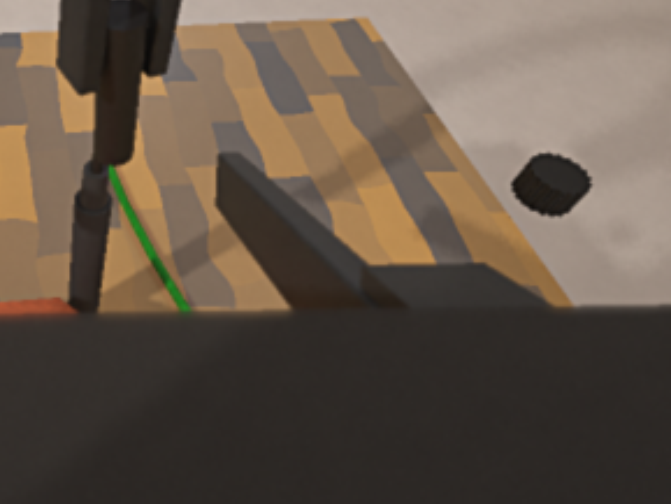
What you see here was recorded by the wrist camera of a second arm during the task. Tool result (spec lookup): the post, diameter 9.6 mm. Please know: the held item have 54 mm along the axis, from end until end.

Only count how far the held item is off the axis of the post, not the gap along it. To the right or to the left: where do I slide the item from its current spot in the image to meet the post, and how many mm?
To the left, 4.8 mm

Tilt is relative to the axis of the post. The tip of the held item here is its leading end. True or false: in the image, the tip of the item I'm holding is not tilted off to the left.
True

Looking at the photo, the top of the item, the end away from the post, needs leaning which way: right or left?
right

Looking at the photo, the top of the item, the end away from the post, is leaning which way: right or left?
left

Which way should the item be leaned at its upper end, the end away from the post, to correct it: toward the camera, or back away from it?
Back away from it

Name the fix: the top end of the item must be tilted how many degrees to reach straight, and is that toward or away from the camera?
5 degrees away from the camera

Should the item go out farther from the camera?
Yes

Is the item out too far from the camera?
No
